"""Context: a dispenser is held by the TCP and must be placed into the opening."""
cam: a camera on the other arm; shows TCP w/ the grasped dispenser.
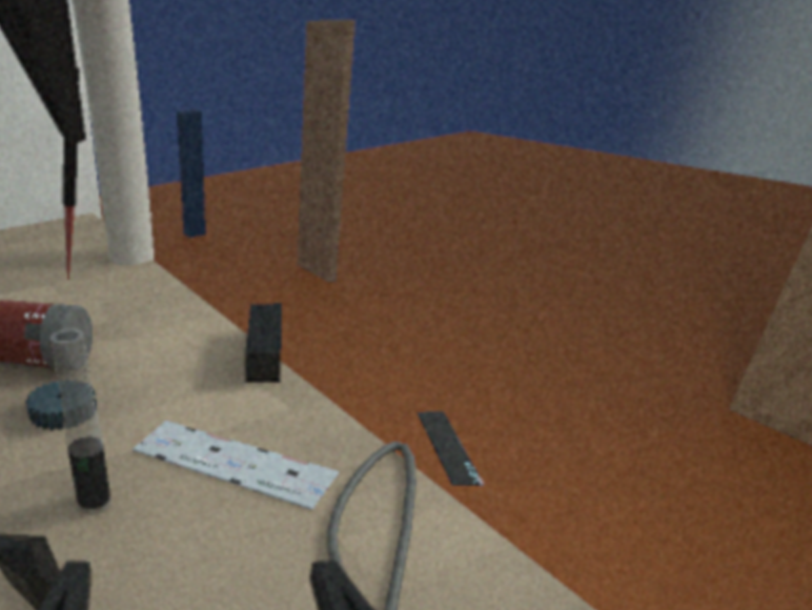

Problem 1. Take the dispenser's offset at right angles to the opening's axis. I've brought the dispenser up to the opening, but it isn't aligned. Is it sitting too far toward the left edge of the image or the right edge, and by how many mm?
The right edge, 4.6 mm
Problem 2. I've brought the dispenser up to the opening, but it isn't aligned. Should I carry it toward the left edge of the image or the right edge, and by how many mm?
The left edge, 4.6 mm
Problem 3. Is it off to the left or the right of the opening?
right
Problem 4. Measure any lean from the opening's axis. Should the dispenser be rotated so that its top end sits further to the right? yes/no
no
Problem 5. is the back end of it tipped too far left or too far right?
right
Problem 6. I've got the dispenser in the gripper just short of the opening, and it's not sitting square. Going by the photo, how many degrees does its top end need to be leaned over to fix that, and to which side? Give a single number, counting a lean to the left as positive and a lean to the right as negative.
9°
